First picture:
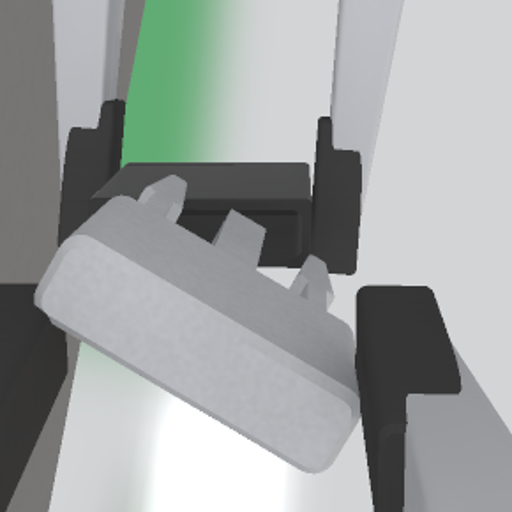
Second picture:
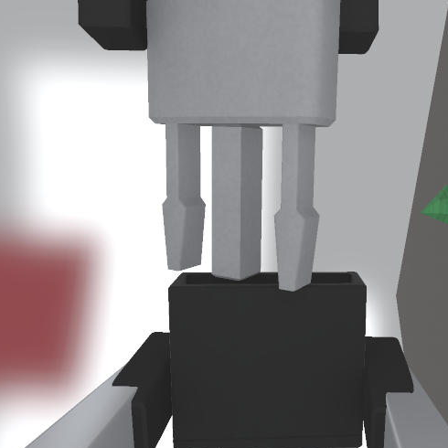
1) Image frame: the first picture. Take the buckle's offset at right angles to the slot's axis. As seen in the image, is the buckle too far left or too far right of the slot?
Too far right
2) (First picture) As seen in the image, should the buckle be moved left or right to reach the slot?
Left
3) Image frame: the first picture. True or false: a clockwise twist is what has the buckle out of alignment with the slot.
True
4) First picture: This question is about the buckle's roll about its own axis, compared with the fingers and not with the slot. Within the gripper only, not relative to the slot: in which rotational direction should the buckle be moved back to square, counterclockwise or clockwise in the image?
Counterclockwise
